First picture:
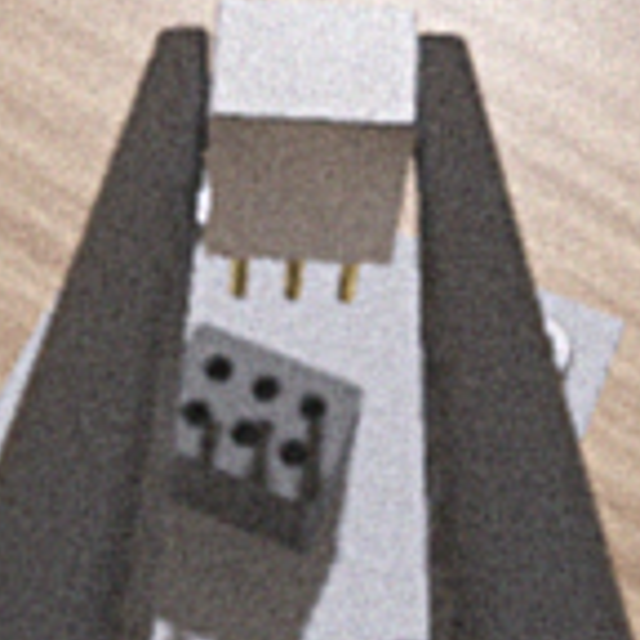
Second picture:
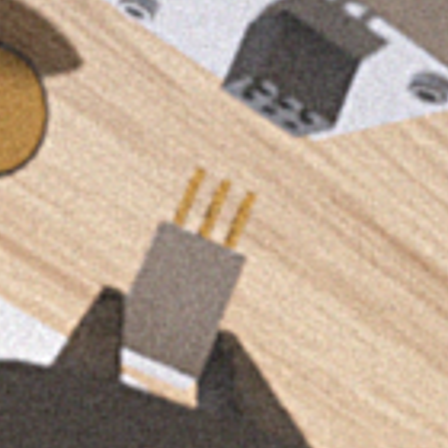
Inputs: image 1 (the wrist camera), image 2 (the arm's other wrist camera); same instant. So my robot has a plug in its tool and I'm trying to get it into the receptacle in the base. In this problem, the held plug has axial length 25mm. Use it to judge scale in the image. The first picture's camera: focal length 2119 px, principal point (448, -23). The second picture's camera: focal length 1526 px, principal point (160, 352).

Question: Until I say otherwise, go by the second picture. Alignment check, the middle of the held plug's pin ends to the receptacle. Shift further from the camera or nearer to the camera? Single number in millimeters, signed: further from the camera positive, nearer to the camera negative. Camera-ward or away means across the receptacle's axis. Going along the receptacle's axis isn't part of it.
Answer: -5.6
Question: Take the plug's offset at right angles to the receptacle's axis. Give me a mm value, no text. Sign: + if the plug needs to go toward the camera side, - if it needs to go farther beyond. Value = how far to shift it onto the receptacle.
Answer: 5.6
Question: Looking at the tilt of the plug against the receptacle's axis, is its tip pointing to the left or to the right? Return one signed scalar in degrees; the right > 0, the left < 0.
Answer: 0.0
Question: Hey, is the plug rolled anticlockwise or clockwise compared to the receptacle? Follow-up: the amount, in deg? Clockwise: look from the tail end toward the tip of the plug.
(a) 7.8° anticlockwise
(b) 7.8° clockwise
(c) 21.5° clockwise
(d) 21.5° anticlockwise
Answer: d
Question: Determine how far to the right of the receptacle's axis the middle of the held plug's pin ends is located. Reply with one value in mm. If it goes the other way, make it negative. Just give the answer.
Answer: -2.4
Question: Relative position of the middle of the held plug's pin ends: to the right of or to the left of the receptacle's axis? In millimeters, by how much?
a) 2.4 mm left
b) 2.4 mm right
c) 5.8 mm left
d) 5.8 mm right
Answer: a
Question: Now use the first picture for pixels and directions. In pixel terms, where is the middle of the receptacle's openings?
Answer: (255, 411)
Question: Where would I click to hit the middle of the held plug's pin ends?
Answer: (293, 268)
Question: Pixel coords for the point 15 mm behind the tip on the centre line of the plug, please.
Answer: (306, 152)
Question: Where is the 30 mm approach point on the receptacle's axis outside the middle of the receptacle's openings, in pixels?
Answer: (275, 193)
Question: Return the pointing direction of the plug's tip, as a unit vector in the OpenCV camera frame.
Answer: [-0.11, 0.57, 0.81]
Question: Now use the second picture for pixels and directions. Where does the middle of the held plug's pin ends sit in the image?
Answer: (224, 185)
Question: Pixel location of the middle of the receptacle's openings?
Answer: (277, 108)
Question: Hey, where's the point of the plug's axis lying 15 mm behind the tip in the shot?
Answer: (179, 292)
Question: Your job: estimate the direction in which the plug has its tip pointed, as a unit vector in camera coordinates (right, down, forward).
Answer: [0.38, -0.90, 0.22]
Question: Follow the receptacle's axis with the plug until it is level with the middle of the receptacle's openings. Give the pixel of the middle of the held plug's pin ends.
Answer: (252, 117)
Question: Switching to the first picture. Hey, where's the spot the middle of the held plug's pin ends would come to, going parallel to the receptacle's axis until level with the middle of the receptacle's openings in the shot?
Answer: (285, 333)
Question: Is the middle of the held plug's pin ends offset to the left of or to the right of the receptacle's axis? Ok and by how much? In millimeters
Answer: 1.5 mm right
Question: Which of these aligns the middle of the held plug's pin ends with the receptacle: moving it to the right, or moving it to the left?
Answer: left
